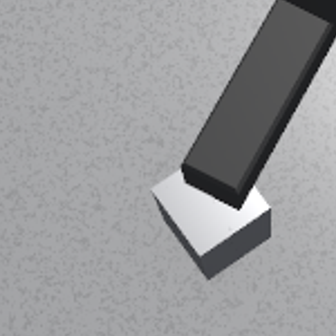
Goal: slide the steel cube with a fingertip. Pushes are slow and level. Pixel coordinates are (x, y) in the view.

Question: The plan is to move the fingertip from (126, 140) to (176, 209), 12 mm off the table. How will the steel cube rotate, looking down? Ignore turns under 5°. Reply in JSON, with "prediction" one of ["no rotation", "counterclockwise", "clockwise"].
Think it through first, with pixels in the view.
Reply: In the view, it goes mostly down.
The center of mass is at (214, 214).
The push's line passes left of the center of mass.
Pushing down, left of the center of mass, turns it counterclockwise.
Answer: {"prediction": "counterclockwise"}
